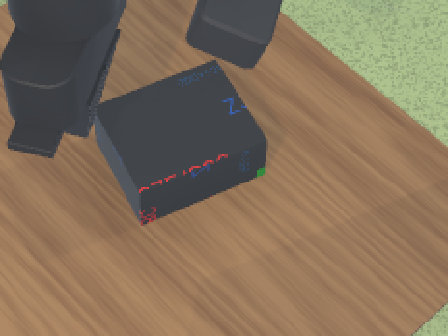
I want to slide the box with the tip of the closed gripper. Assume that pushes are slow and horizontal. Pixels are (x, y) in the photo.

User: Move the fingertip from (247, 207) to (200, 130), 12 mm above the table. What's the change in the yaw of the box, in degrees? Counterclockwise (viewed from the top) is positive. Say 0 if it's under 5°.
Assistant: 41
